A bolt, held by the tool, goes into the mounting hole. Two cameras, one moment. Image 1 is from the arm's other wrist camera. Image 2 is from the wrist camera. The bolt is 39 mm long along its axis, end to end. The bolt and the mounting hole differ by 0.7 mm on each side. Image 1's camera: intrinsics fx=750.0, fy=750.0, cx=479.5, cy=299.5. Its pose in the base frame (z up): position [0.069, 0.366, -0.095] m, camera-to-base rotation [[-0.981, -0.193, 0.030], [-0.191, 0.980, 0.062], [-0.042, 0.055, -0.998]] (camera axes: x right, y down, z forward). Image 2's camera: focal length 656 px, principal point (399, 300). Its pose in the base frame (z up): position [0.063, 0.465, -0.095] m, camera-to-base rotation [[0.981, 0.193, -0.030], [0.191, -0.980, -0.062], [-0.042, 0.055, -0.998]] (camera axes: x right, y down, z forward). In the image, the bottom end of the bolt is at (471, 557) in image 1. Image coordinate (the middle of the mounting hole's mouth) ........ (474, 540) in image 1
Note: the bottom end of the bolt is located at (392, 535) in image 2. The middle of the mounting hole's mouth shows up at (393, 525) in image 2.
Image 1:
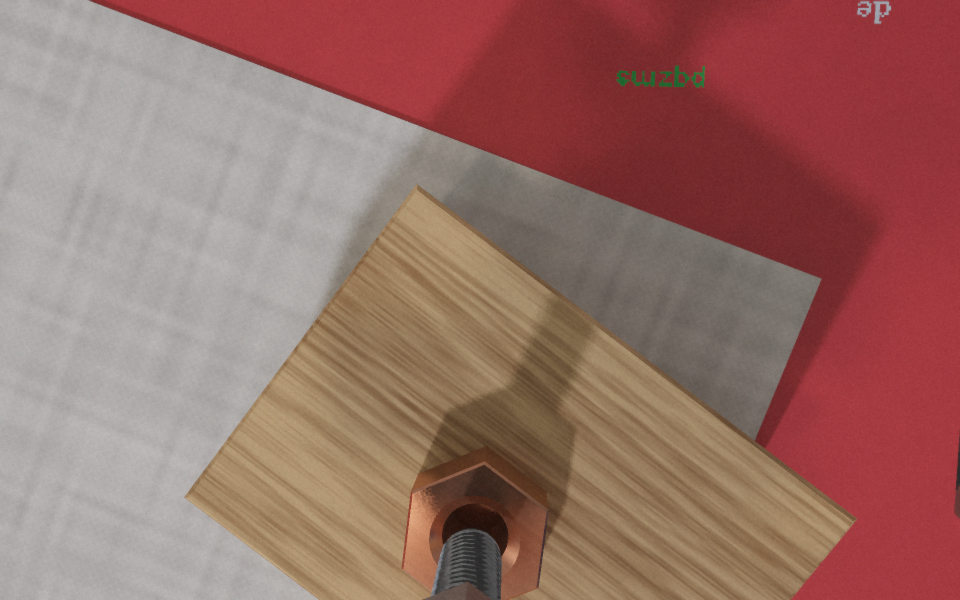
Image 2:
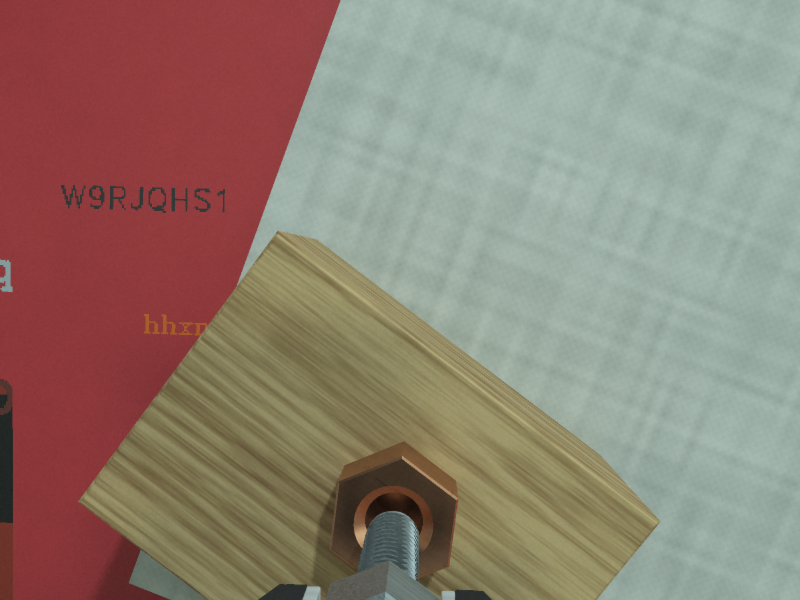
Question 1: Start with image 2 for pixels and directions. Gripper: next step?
It's lined up and straight, so push it straight in.
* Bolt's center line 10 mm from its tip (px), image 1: (467, 584)
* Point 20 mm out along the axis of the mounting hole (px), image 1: (467, 593)
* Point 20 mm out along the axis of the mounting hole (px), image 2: (387, 573)
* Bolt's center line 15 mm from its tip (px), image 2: (387, 574)
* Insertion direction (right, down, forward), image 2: [0.04, -0.06, 1.00]
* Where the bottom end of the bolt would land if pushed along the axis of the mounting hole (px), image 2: (394, 522)
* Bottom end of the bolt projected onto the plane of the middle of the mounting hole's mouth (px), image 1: (473, 543)
